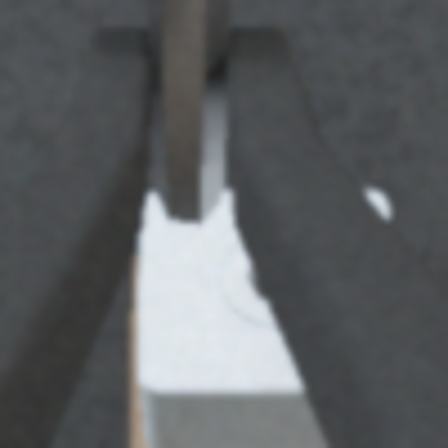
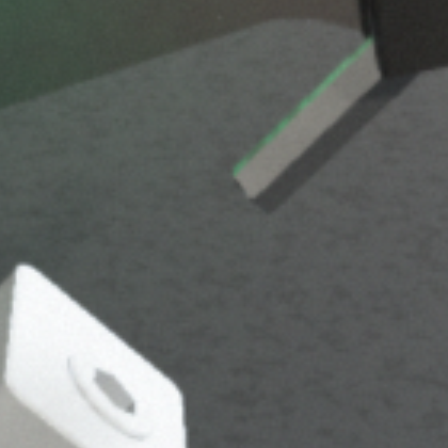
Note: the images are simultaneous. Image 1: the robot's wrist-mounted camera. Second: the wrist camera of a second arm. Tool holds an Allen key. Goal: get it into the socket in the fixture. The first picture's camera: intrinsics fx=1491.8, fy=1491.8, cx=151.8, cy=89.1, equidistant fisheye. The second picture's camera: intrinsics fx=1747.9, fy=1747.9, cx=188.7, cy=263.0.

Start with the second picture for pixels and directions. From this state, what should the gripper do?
Twist the Allen key 8° counterclockwise, as seen from its back end. Shift the Allen key 6 mm down in the image and 10 mm towards the camera. Then slide it straight in.
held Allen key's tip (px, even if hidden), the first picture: [188, 199]
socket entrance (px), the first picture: [274, 276]
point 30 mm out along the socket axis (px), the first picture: [287, 171]
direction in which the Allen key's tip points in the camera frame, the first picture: [0.02, 0.52, 0.85]
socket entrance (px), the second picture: [114, 391]
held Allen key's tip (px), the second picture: [250, 192]
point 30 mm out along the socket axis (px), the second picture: [285, 230]
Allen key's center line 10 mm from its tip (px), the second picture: [307, 138]
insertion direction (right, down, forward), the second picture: [-0.70, 0.66, 0.28]
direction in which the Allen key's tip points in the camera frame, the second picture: [-0.70, 0.66, 0.28]
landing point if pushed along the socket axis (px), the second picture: [100, 336]
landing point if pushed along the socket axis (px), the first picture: [188, 294]
